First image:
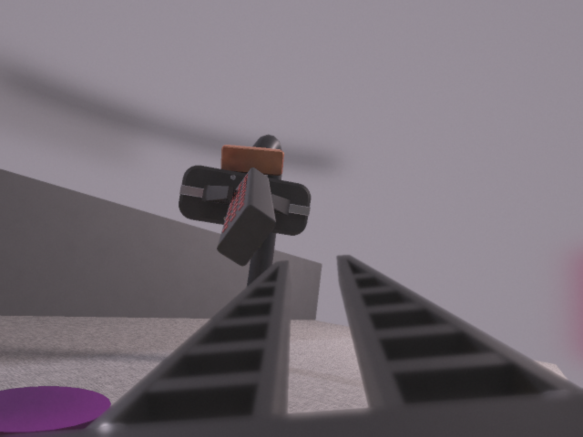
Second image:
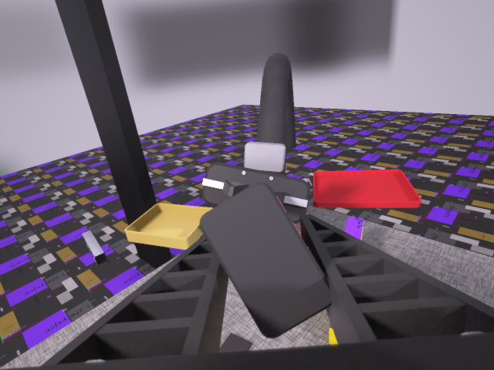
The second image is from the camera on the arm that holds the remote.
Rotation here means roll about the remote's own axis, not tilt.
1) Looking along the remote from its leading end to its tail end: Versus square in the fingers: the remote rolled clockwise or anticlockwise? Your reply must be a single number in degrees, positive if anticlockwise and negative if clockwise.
-25.4
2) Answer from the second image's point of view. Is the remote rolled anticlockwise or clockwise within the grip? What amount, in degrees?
anticlockwise, 25.4°
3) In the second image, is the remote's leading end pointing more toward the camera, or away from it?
away
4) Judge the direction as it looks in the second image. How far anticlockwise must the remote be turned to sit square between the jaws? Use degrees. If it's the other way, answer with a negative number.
-25.4
